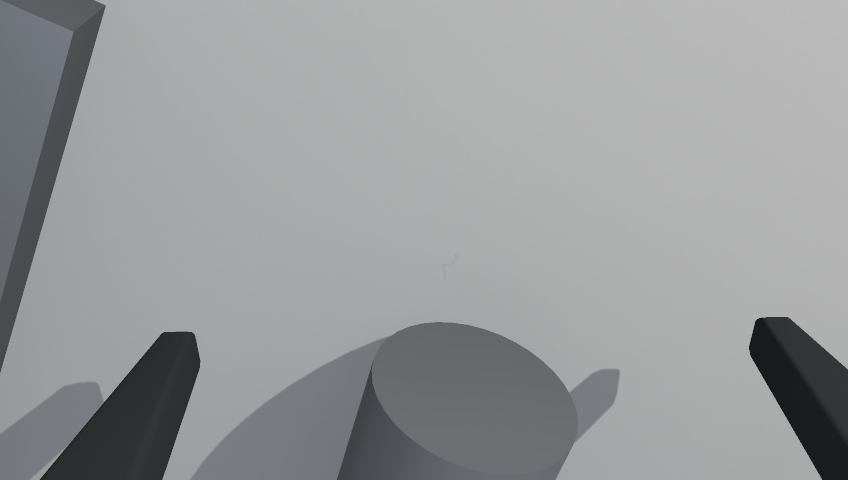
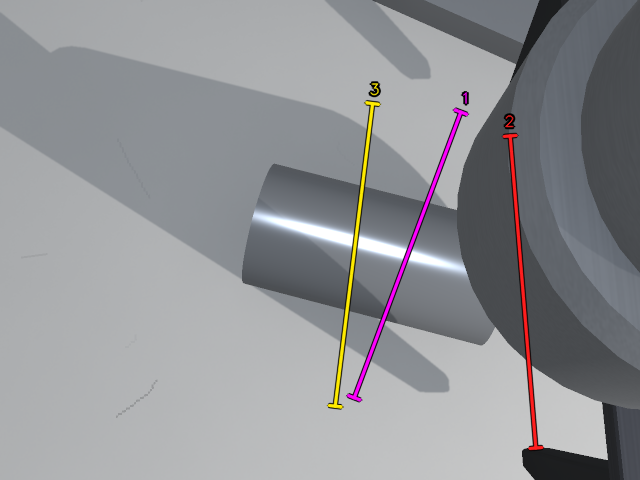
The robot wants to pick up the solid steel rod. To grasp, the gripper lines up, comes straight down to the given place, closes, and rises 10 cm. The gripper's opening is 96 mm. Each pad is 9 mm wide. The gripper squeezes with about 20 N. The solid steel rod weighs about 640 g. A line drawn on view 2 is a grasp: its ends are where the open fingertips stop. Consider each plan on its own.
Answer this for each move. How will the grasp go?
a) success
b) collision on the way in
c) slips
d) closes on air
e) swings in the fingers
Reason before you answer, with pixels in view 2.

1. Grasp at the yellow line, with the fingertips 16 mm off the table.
Open fingertips: [335, 406] and [372, 103]
Way in: clear.
The fingers overlap it by 22 mm from their tips.
Width at the pads: 38 mm
Once gripped, the pads press on it about 5° from head-on.
Weight: about 640 g
Center of mass: [376, 253], 7 mm horizontally from the middle of where it's gripped
The pads can hold that.
Answer: a

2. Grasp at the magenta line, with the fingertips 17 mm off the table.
Open fingertips: [354, 397] and [460, 112]
Way in: clear.
The fingers overlap it by 21 mm from their tips.
Width at the pads: 38 mm
Once gripped, the pads press on it about 10° from head-on.
Weight: about 640 g
Center of mass: [376, 253], 9 mm horizontally from the middle of where it's gripped
The pads can hold that.
Answer: a
